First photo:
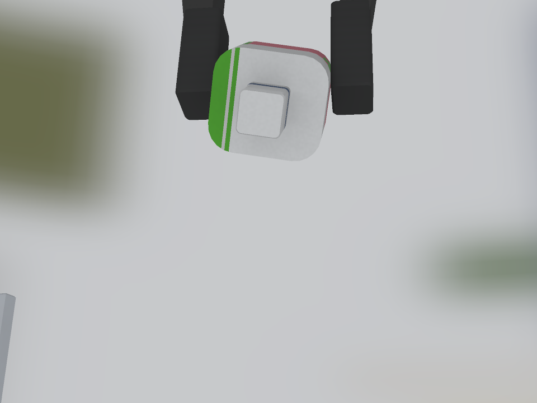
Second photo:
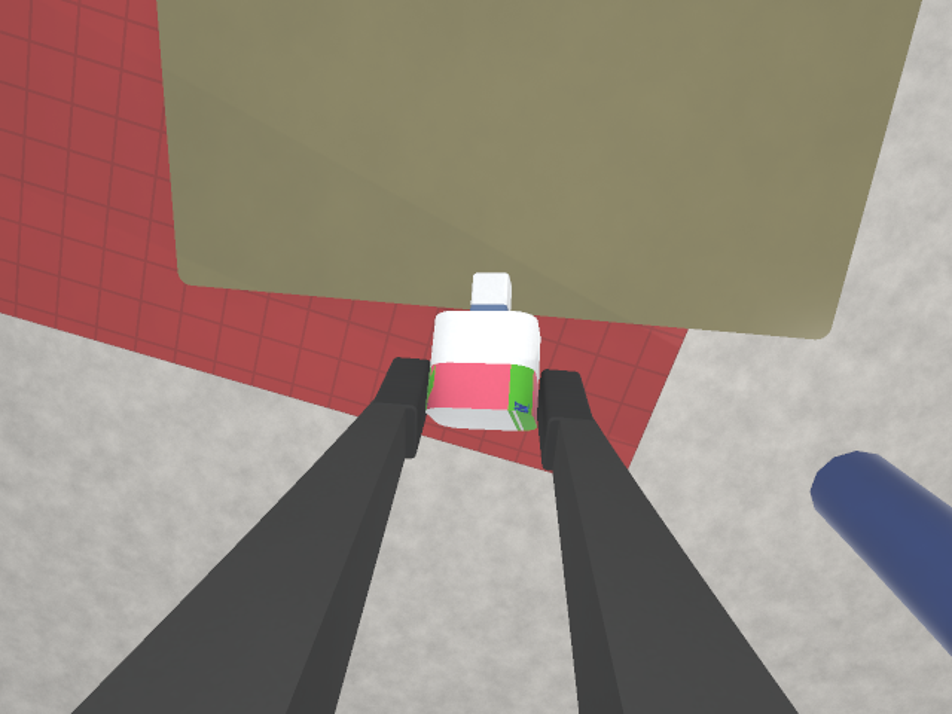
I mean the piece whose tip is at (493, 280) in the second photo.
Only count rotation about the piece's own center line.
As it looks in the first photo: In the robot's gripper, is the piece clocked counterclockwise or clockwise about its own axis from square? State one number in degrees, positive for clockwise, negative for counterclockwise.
+9.9

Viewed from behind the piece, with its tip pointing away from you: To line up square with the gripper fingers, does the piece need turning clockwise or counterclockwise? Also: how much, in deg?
9.9° clockwise

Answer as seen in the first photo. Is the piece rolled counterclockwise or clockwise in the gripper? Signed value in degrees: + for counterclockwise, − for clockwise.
-9.9

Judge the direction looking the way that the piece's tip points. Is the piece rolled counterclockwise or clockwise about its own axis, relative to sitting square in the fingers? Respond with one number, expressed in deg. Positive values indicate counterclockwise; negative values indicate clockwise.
+9.9
